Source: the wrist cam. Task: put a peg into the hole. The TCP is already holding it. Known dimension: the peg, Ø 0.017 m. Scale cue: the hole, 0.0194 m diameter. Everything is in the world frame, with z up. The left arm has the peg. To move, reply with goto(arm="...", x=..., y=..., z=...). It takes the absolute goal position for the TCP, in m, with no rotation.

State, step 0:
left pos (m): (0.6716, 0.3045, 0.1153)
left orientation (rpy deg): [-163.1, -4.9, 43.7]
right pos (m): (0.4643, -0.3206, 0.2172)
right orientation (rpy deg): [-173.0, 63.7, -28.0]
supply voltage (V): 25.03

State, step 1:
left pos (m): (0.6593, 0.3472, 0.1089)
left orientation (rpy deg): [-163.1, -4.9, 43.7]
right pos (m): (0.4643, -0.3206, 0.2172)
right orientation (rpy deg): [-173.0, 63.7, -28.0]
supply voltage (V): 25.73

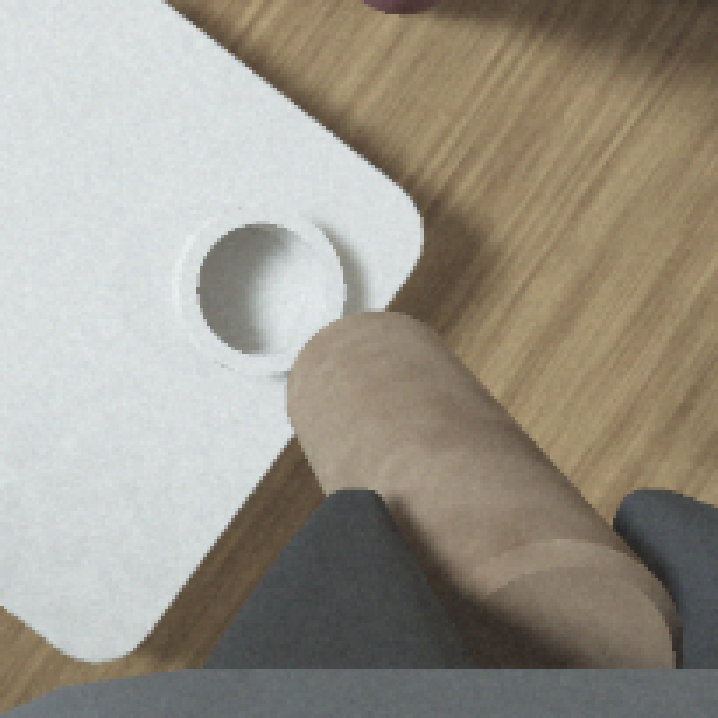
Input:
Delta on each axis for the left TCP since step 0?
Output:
(-0.0123, 0.0427, -0.0064)
